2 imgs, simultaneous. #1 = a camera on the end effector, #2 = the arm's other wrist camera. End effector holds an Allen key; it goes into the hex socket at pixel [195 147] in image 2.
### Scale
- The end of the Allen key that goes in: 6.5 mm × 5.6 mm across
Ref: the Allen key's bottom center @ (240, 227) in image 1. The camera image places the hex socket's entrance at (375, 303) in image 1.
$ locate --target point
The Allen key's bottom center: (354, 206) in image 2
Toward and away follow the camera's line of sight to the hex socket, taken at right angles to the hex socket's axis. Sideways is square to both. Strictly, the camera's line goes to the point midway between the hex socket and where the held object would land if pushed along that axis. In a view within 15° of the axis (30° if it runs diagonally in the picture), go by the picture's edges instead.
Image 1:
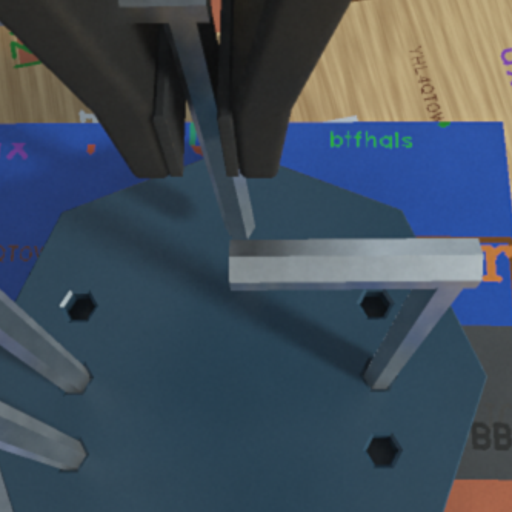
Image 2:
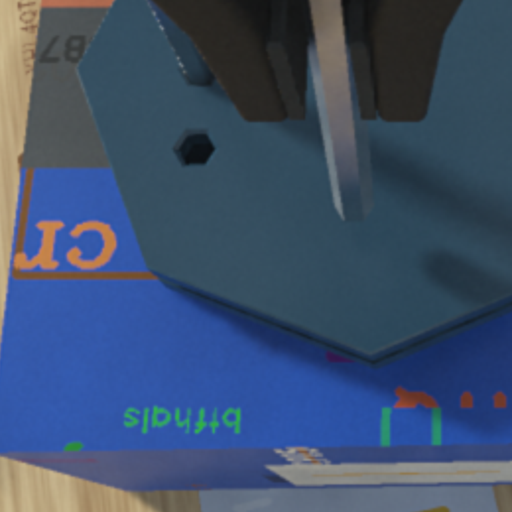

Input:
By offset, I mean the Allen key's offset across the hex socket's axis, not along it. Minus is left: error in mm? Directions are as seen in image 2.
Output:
20.5 mm
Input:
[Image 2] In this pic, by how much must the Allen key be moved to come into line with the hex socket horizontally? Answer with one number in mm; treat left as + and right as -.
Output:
+20.5 mm
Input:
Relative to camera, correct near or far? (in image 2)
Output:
Far
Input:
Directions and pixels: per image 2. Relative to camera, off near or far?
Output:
Near
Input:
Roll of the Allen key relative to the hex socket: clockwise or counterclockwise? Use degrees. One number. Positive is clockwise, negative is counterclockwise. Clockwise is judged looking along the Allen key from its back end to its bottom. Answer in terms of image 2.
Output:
0.9
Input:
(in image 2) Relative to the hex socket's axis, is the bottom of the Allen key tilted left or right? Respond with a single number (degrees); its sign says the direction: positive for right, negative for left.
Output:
-3.2
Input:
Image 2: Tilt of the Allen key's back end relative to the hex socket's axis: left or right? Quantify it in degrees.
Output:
right, 3.2°
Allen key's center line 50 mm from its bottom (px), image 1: (212, 115)
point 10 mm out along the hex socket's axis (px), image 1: (381, 289)
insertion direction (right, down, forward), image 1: [-0.02, 0.31, 0.95]
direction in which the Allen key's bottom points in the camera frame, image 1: [0.03, 0.28, 0.96]
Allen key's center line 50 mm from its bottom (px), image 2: (335, 51)
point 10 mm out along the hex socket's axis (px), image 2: (181, 124)
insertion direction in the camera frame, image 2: [0.02, 0.31, 0.95]
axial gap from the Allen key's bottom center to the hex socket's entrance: 8.0 mm
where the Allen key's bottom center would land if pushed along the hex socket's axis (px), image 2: (358, 222)
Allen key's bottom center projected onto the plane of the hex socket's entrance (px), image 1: (241, 240)
